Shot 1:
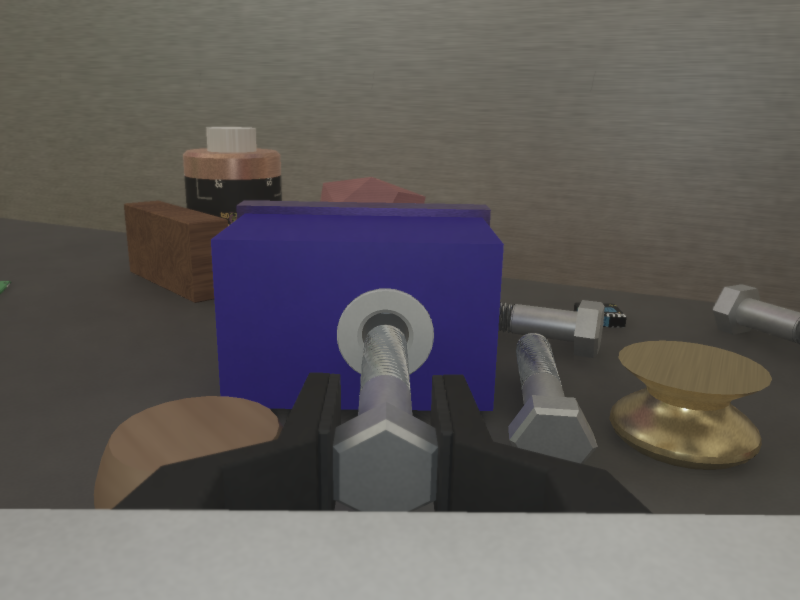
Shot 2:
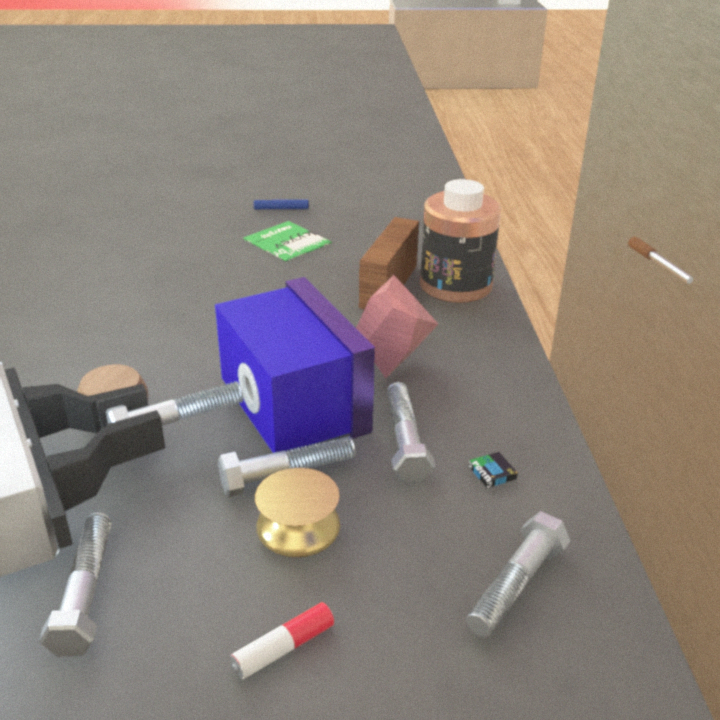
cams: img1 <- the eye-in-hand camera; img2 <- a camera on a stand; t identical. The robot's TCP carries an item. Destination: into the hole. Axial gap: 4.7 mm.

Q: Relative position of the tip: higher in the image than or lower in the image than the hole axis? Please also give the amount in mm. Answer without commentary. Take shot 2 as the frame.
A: 0.4 mm lower

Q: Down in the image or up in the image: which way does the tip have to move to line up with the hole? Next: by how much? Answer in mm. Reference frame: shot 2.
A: 0.4 mm up

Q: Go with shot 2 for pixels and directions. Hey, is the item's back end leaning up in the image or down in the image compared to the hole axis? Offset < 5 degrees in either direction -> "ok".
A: ok

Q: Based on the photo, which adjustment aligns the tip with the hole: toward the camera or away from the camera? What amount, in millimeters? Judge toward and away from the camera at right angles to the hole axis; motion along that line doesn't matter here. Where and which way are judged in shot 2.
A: 0.3 mm toward
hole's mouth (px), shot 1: (385, 336)
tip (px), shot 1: (385, 344)
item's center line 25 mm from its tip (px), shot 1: (385, 380)
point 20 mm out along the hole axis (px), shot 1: (384, 362)
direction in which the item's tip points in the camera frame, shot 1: [-0.02, -0.28, 0.96]
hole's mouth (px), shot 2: (247, 388)
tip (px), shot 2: (239, 391)
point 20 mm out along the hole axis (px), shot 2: (212, 398)
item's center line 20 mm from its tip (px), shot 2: (203, 402)
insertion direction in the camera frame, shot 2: [0.88, -0.25, 0.40]
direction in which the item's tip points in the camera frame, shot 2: [0.88, -0.25, 0.40]
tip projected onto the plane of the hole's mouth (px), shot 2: (247, 389)
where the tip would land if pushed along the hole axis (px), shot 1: (385, 338)
